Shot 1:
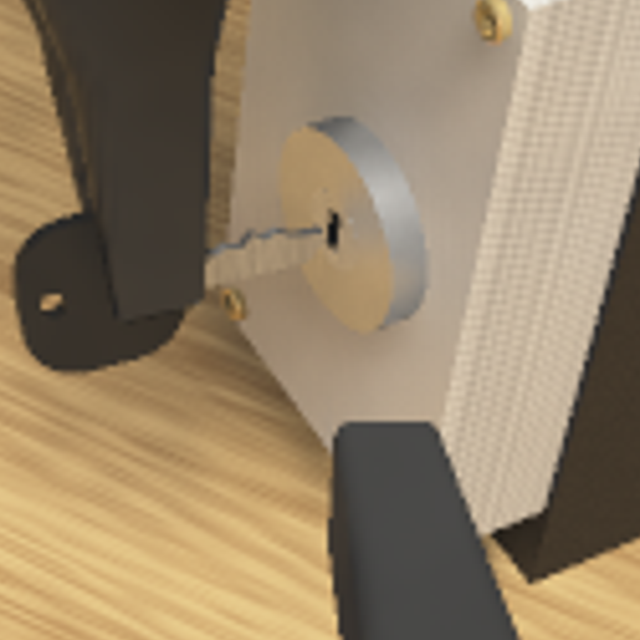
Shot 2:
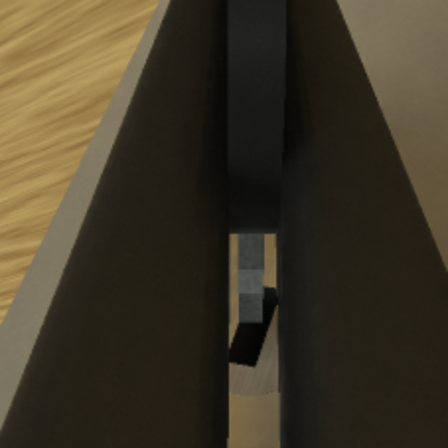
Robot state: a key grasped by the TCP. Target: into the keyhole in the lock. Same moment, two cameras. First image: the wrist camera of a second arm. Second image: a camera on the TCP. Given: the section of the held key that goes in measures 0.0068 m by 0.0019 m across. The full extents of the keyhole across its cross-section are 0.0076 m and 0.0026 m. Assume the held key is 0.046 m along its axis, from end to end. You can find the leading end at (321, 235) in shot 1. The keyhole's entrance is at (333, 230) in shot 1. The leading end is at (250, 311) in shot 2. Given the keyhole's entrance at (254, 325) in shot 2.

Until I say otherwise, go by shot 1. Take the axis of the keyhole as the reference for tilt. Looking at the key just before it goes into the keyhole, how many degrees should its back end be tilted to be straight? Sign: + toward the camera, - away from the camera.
+8°
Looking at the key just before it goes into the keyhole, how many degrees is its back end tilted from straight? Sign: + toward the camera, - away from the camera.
-8°
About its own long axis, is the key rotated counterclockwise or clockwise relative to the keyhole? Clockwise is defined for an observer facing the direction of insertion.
Counterclockwise
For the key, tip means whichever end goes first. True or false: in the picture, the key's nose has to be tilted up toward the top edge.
True
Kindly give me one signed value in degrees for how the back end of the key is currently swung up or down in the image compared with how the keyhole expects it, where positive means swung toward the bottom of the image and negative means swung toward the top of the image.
-5°
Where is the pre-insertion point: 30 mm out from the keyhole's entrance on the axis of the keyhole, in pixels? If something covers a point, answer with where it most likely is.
(149, 295)
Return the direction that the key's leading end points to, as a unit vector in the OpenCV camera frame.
[0.95, -0.23, 0.20]
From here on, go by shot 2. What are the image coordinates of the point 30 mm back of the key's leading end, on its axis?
(253, 48)
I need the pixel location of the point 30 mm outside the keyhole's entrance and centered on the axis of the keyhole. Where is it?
(179, 75)
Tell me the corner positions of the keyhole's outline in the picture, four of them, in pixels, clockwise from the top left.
(252, 284), (282, 289), (255, 368), (224, 362)
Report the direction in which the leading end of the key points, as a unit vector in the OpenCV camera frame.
[-0.02, 0.65, 0.76]
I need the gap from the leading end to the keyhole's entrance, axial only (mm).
2.0 mm
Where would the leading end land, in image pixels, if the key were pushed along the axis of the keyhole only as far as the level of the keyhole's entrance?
(254, 324)
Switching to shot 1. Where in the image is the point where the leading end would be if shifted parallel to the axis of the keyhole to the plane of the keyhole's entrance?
(333, 230)
